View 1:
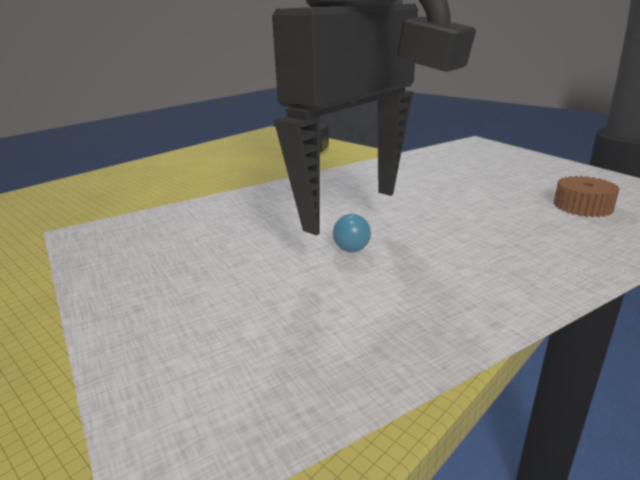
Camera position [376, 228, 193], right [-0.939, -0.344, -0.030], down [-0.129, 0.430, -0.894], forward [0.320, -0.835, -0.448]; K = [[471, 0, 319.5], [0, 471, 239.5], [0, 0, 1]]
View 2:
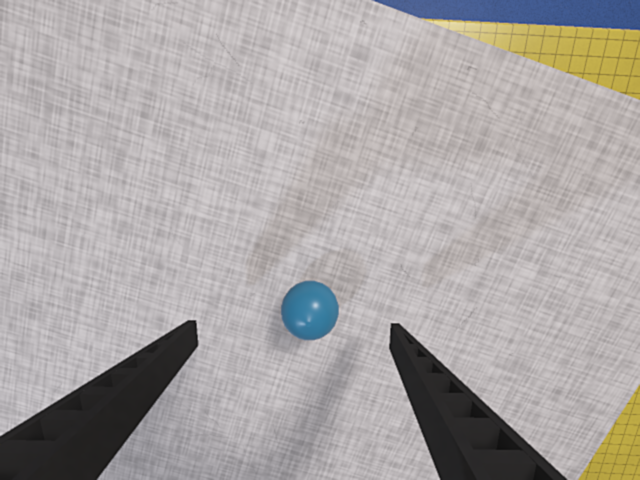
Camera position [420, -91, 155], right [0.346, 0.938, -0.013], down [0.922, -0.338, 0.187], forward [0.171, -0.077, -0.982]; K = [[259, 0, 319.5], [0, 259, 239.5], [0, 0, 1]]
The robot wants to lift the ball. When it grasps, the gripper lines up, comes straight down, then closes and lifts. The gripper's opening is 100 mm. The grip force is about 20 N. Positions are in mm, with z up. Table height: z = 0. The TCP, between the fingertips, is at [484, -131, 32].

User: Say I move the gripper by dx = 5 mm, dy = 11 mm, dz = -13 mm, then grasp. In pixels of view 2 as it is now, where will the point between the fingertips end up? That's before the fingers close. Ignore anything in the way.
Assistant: [316, 324]

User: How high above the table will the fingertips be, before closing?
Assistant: 19 mm

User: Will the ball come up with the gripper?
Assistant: Yes

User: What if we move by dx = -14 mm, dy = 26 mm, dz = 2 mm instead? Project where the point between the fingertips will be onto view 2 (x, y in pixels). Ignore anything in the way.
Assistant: [332, 296]

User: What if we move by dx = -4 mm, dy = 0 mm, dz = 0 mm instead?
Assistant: [290, 326]
